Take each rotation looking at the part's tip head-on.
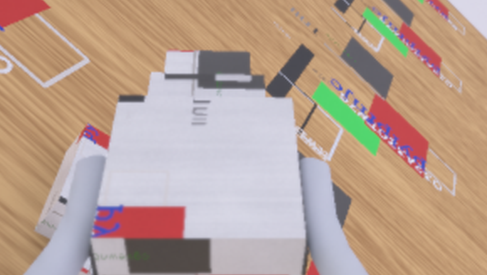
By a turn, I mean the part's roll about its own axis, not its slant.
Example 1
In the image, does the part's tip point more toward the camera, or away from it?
away
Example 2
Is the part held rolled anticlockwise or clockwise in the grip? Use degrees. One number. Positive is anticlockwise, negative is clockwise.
0
